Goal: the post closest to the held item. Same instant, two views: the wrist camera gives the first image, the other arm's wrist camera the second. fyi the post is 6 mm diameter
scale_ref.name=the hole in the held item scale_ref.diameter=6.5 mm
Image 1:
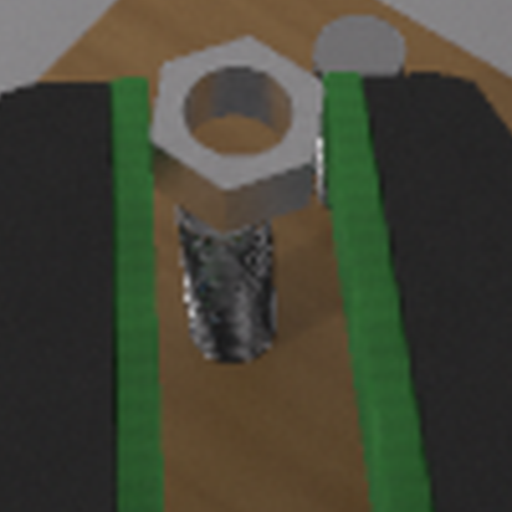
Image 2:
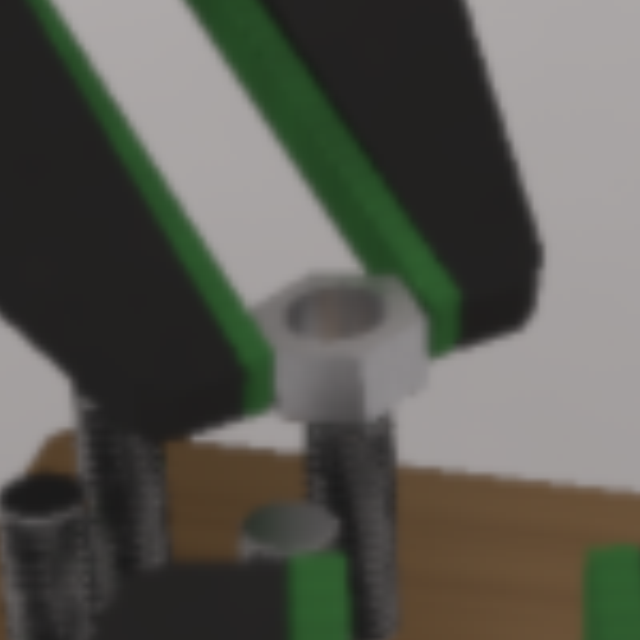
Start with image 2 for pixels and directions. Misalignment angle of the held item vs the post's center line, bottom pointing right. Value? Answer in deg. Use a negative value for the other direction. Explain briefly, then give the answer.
Bottom at (343, 384)
10 mm back along its center line: (328, 243)
If it were straight, that would be at (339, 238)
The difference has a component of 10.6 px left
At about 16.61 px/mm, that's 10.6 / 16.61 = 0.6 mm
Its tail end leans asin(0.6 / 10) = 3° that way, so its bottom points right
Final answer: +3

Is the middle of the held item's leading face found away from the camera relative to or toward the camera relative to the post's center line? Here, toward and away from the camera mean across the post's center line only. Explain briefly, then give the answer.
Image 2: bottom at (343, 384), post at (348, 410)
Image 1: bottom at (234, 159), post at (223, 199)
Let g be the gap along the axis, d the offset away from image 2's camera, and s the offset to the right in image 2
s ≈ -0.3 mm
In image 2 it looks 1.6 mm out along the axis: 0.87 g + 0.5 d = 1.6
In image 1 it looks 2.3 mm out along the axis: 0.53 g - 0.76 d + 0.38 s = 2.3
Solving: g = 2.6 mm, d = -1.4 mm
Final answer: Toward
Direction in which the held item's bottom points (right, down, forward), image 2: [0.09, 0.79, 0.60]
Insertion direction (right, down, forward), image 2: [0.02, 0.82, 0.57]
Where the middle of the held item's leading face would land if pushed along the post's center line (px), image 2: (344, 421)
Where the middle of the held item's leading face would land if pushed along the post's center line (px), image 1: (236, 183)
